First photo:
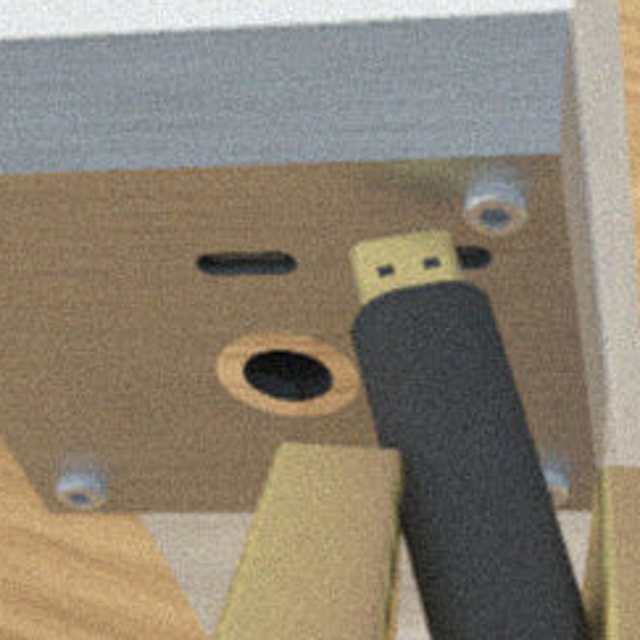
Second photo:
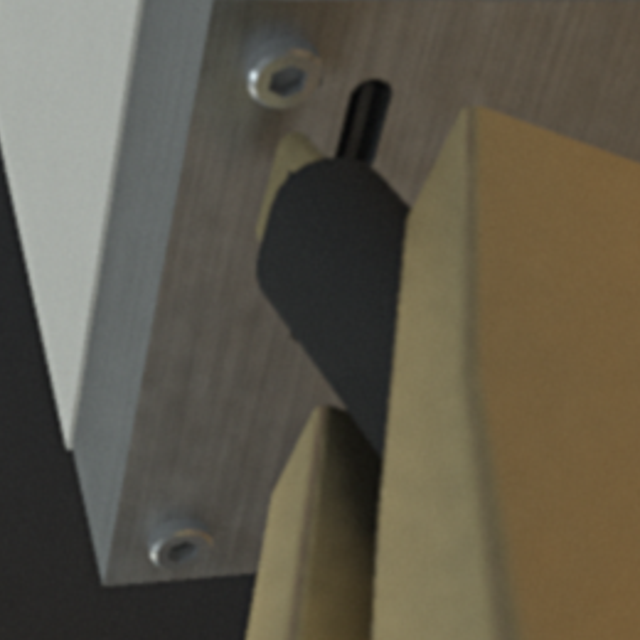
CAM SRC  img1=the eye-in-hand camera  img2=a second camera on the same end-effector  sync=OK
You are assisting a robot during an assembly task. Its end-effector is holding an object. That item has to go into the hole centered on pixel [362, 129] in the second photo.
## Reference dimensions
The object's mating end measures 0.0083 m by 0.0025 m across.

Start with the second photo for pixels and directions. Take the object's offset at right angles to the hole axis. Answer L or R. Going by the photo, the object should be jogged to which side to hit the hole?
R

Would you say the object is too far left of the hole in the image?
Yes

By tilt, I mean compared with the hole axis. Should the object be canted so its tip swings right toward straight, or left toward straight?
Right

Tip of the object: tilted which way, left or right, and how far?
11° to the left

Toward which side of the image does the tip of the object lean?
Left

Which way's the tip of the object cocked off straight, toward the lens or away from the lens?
Away

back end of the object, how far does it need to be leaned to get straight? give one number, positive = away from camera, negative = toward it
+14°

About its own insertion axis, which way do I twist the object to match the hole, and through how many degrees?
Counterclockwise, through 10 degrees.
